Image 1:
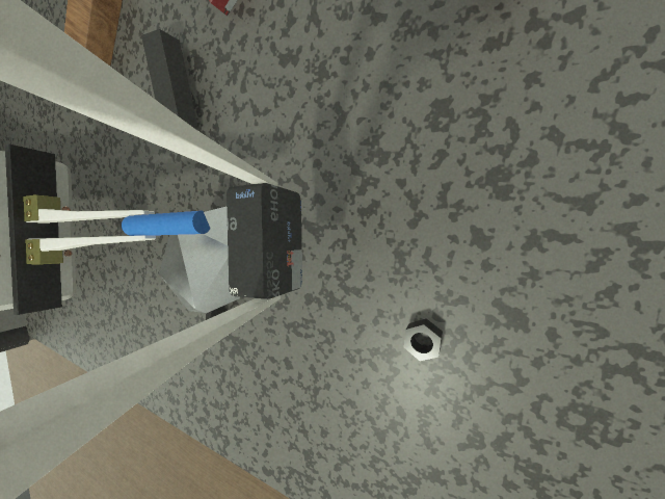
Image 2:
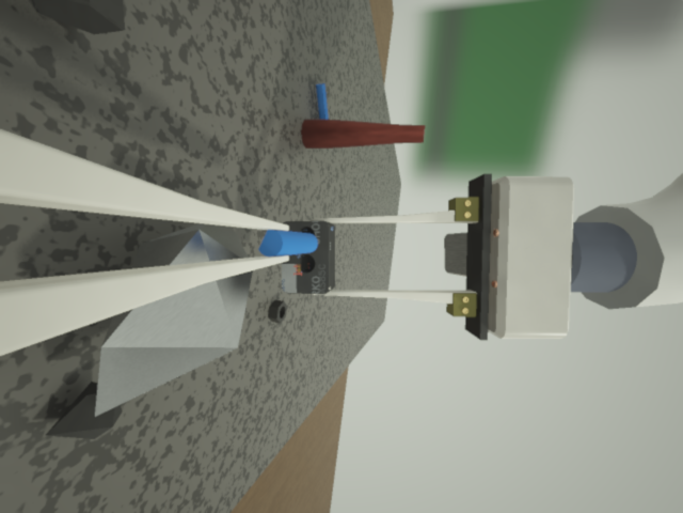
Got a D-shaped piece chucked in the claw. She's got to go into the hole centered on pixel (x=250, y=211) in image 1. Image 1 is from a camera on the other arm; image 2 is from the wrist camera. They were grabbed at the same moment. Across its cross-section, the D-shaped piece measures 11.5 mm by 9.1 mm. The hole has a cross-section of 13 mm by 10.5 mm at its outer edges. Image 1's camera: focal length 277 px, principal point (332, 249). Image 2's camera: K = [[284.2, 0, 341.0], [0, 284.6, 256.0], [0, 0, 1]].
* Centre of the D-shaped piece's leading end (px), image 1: (202, 222)
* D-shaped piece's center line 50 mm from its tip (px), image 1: (135, 225)
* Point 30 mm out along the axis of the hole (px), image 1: (204, 214)
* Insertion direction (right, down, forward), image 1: [0.93, 0.00, -0.38]
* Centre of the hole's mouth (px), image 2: (306, 235)
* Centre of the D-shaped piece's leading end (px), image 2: (308, 243)
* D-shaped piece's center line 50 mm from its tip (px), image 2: (272, 243)
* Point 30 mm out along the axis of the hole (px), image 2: (289, 234)
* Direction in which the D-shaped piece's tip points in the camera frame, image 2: [0.19, -0.05, 0.98]
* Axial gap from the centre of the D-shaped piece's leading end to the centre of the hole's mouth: 22 mm
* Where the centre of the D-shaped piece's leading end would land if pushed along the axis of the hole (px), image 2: (318, 243)
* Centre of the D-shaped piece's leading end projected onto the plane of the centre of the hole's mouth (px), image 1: (238, 220)
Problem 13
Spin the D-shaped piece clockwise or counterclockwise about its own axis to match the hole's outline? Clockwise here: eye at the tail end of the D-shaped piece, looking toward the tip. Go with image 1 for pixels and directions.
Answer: Counterclockwise
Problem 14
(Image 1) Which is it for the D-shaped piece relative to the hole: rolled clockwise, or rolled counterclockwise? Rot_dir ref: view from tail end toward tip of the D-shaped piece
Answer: Clockwise
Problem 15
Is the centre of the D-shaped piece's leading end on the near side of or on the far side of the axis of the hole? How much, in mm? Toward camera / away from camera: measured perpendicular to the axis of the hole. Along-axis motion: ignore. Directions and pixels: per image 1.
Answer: Near side, 9 mm
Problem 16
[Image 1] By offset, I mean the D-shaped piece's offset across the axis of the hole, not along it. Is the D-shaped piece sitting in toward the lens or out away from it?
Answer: in
